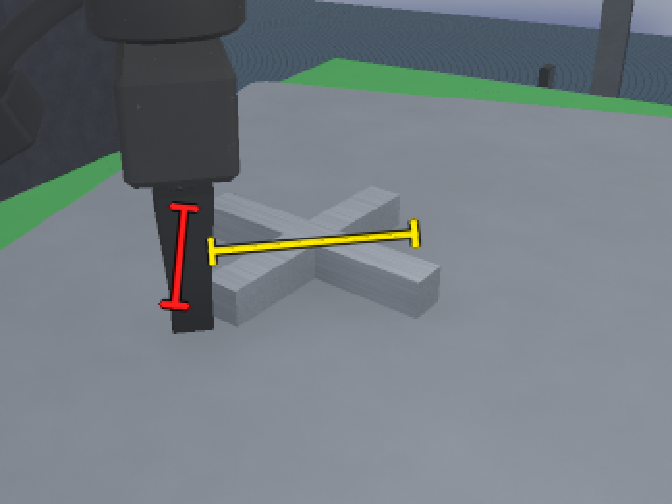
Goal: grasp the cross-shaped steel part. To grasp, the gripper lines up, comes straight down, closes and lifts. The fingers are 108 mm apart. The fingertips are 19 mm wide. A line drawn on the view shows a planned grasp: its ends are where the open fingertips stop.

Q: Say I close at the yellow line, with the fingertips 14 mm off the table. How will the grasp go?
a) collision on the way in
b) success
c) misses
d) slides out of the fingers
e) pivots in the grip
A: b
